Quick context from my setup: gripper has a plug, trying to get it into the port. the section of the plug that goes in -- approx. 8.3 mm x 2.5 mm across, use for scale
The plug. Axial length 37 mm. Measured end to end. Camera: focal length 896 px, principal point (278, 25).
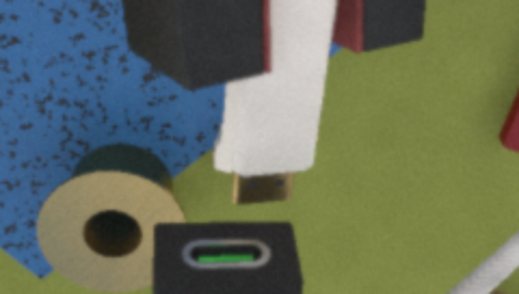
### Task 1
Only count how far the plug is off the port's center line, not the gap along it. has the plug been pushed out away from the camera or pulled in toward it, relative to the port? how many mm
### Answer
pushed out away from the camera, 11.1 mm
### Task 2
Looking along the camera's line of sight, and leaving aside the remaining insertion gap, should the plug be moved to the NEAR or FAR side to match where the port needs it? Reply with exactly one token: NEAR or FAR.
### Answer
NEAR
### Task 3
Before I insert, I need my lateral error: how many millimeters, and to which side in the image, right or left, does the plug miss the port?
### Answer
4.0 mm, right
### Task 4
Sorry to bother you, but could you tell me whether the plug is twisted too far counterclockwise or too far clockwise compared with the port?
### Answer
Counterclockwise
